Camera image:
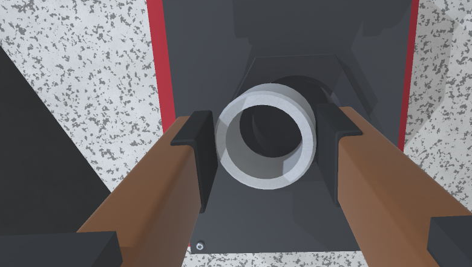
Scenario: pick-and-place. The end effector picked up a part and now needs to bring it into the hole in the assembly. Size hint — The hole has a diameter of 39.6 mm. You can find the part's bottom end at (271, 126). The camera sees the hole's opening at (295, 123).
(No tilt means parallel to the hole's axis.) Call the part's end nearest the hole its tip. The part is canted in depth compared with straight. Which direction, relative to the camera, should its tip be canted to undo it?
Toward the camera

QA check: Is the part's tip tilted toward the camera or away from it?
The tip is tilted 4° away from the camera.

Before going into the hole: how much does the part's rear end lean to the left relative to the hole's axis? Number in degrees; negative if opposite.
+8

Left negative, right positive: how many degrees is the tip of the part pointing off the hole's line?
8°

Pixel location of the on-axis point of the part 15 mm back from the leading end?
(266, 136)

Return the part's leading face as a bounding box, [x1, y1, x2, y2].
[229, 83, 315, 167]

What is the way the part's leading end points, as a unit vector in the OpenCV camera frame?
[0.18, -0.26, 0.95]

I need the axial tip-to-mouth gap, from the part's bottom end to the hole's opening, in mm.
3.3

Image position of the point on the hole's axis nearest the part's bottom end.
(296, 124)

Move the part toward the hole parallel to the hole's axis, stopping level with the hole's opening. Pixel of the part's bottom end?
(271, 124)
